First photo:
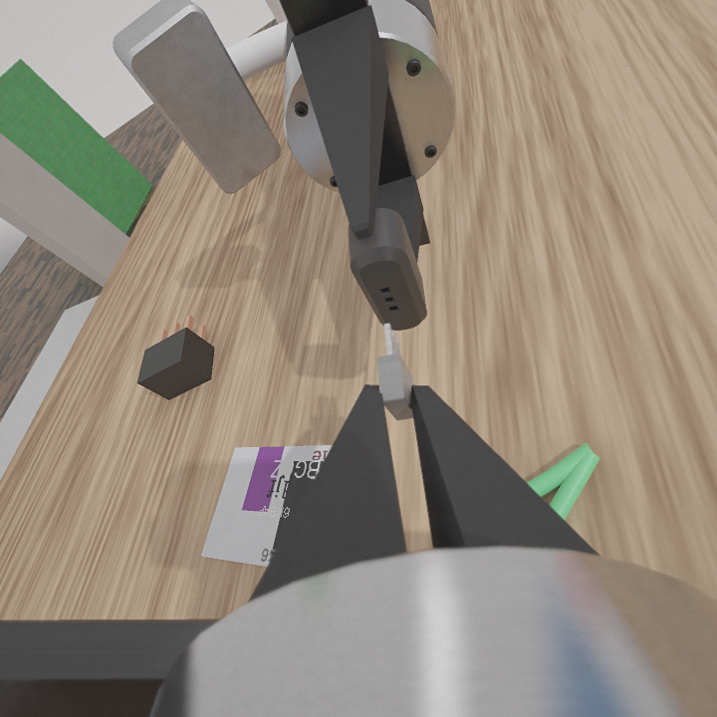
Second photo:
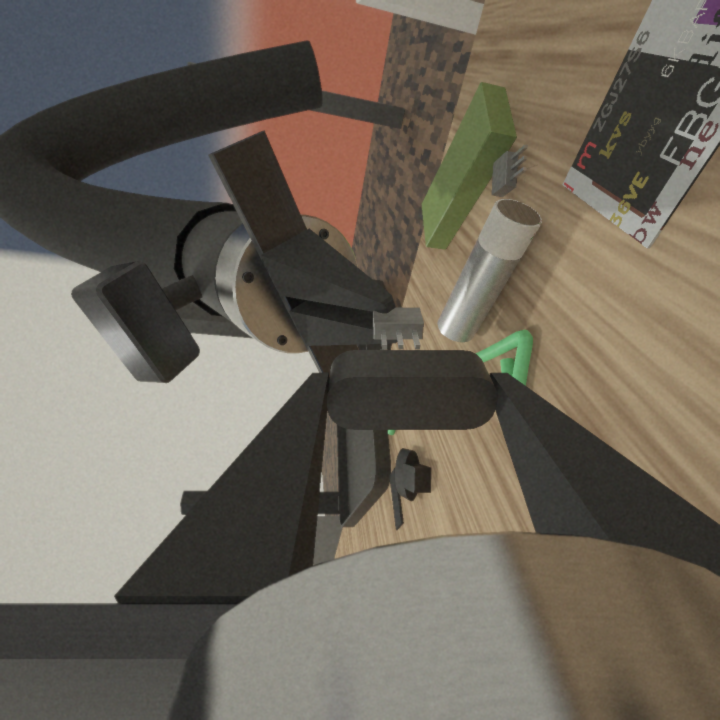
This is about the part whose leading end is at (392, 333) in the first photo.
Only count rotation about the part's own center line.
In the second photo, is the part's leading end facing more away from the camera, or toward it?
toward

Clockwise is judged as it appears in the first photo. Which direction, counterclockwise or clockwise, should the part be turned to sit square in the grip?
clockwise
